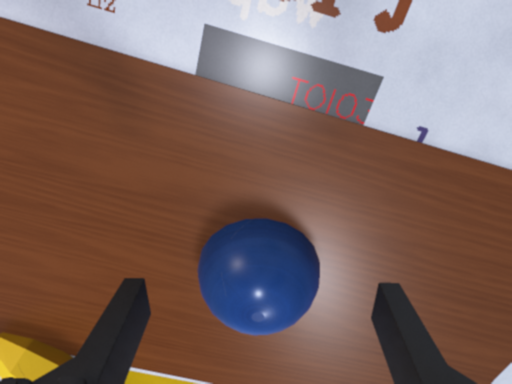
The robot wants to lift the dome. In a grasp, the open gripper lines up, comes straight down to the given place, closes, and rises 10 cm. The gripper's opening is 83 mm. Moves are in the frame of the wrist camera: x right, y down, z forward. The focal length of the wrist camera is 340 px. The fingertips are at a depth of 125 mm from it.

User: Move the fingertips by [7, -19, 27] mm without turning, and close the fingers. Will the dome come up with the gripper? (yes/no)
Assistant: no

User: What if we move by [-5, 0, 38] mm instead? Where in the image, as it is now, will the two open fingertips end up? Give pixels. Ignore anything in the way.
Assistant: [162, 272] and [335, 275]
